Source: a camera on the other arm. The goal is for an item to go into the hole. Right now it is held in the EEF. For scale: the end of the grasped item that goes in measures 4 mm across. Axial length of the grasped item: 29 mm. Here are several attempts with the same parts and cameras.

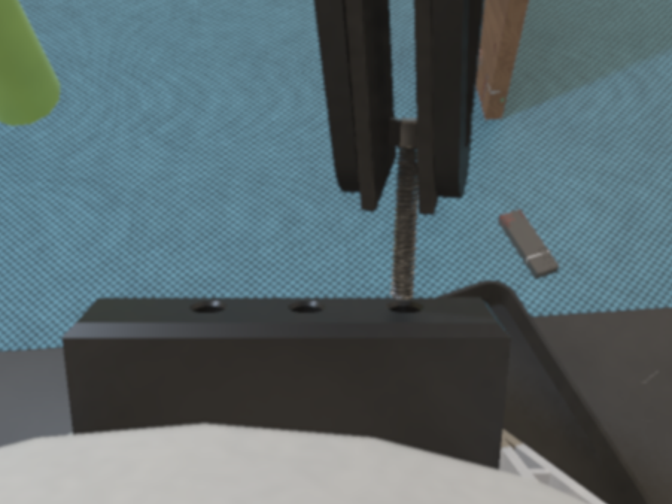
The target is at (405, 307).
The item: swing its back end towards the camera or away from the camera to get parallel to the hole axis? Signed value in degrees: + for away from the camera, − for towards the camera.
0
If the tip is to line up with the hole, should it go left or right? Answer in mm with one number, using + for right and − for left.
+0.6
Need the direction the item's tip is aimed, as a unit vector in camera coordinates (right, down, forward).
[-0.01, 0.95, 0.31]

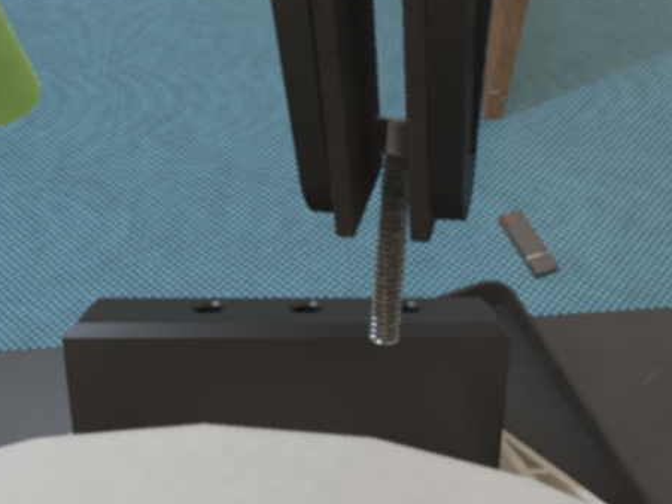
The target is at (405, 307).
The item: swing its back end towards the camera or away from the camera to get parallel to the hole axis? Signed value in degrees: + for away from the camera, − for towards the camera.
0
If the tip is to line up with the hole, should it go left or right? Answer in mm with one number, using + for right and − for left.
+2.9
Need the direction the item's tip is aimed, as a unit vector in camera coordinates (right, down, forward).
[-0.04, 0.95, 0.32]

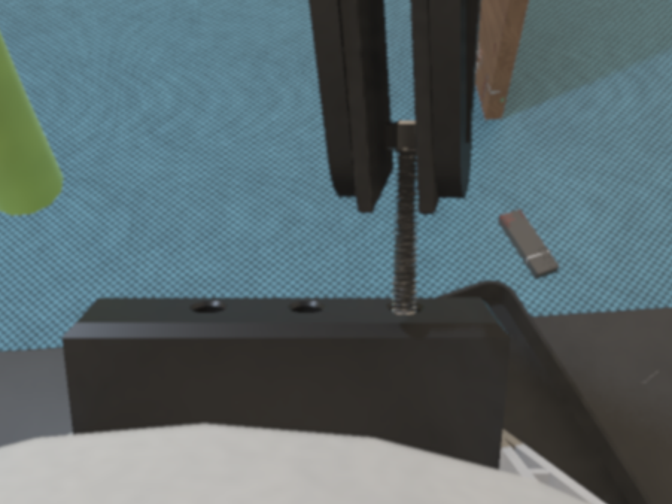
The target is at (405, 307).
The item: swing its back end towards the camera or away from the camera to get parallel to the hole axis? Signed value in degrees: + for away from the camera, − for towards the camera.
-9
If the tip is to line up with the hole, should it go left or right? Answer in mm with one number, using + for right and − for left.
+0.1
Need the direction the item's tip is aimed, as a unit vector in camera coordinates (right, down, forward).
[0.00, 0.99, 0.17]

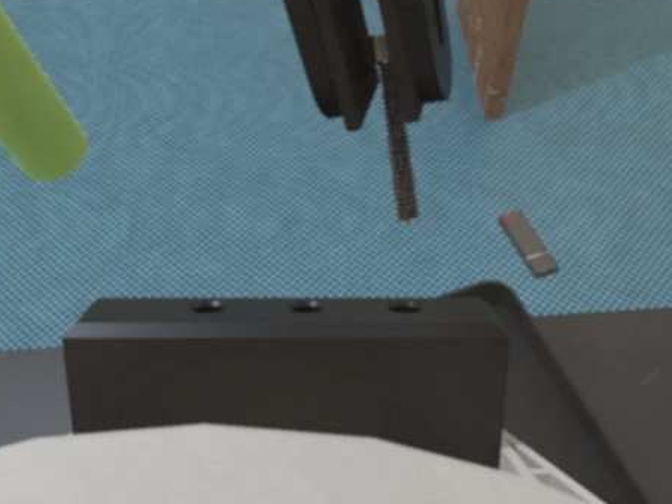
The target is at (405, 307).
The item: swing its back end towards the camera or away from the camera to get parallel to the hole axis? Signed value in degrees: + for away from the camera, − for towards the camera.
-1
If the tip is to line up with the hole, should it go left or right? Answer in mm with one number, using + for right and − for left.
0.0
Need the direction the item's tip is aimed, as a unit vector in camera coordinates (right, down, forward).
[0.16, 0.95, 0.27]

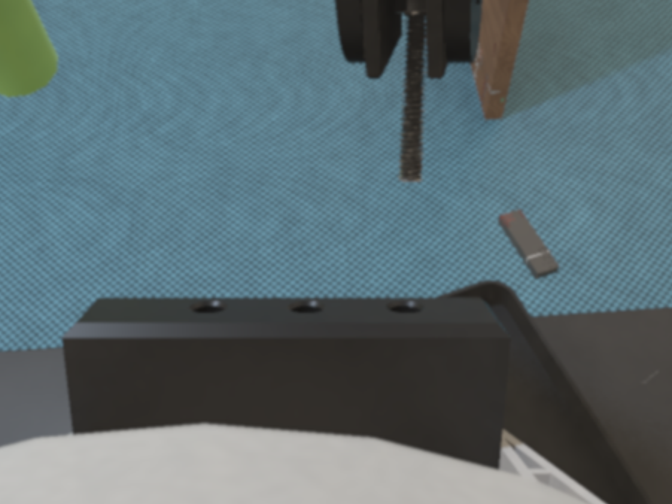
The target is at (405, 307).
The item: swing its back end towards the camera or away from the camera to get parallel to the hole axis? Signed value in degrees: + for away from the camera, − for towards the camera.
0
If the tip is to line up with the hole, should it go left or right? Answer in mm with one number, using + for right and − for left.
0.0
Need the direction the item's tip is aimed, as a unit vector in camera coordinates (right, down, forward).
[0.00, 0.95, 0.31]

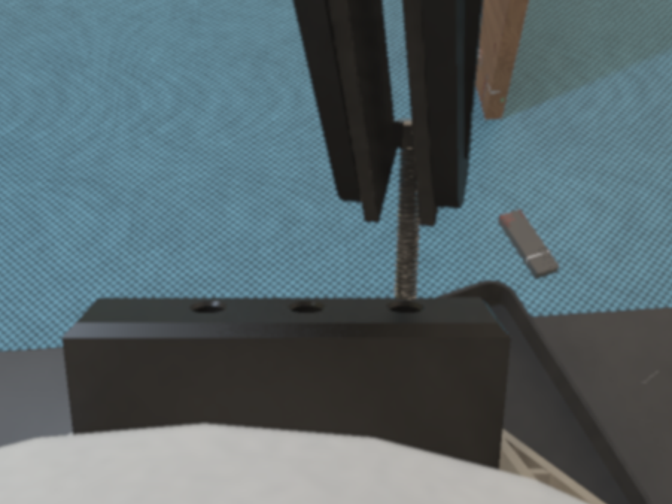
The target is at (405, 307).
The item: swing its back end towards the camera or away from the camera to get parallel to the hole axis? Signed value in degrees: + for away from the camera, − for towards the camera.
0
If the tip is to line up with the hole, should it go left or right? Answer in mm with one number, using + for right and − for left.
0.0
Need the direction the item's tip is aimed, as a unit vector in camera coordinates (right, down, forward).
[0.00, 0.95, 0.31]

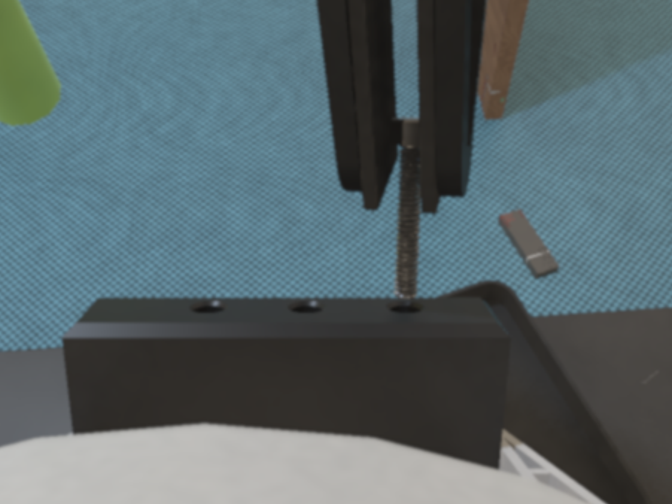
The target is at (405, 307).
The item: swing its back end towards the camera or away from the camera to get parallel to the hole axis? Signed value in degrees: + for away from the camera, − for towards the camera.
0
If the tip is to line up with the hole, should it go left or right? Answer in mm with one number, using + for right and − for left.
0.0
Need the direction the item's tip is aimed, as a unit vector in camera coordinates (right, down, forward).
[0.00, 0.95, 0.31]
